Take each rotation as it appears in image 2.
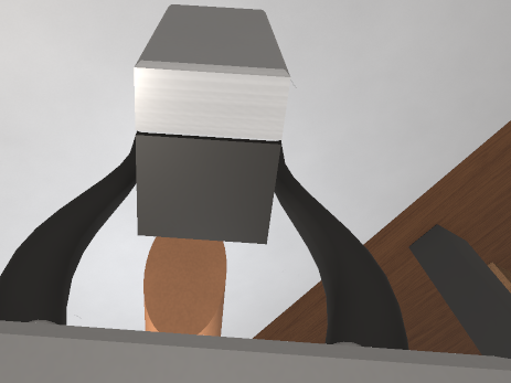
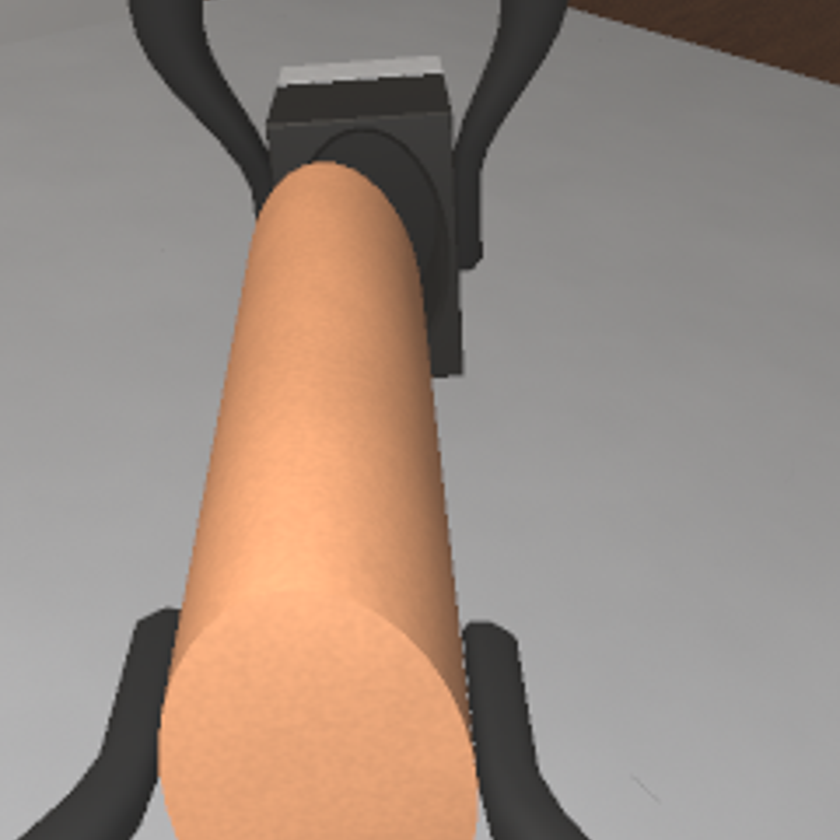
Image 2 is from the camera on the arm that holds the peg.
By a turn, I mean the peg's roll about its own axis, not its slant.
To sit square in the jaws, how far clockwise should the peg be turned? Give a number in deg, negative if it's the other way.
9
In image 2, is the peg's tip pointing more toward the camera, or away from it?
Away
